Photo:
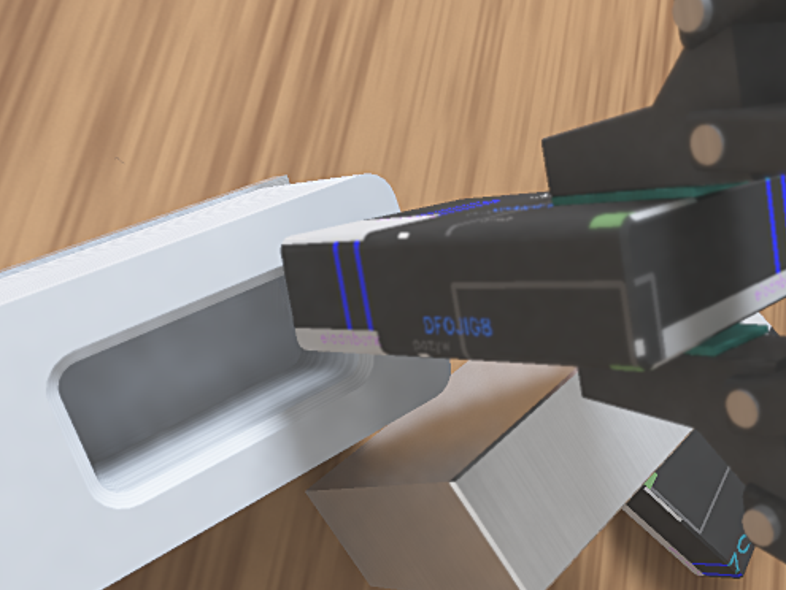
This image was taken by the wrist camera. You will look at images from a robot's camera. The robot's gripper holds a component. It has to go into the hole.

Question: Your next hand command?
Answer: Swing the component's rear end 2.3° toward the bottom of the picture and 9.2° to the near side, pivoting on its tip. Turn it 9.4° counterclockwise, as seen from its rear end. Move the component 19.9 mm toward the bottom of the picture and 23.9 mm to the near side. Then slide it straight in.

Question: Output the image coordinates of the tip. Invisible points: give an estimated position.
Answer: [390, 268]

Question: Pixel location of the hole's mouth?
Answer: [229, 371]

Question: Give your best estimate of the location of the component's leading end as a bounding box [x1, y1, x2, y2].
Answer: [279, 201, 480, 348]

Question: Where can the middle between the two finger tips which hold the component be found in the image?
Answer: [590, 263]

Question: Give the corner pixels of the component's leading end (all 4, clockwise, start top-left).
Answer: [279, 242], [465, 201], [480, 288], [300, 348]

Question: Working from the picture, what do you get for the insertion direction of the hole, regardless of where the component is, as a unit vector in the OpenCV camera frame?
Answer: [-0.68, 0.00, 0.74]

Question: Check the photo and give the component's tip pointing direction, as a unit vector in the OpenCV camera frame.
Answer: [-0.79, 0.02, 0.62]

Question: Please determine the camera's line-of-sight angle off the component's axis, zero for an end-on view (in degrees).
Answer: 40.2°

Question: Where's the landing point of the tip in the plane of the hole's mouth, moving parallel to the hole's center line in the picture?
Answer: [372, 268]

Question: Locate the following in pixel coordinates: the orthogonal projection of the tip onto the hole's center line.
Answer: [244, 375]
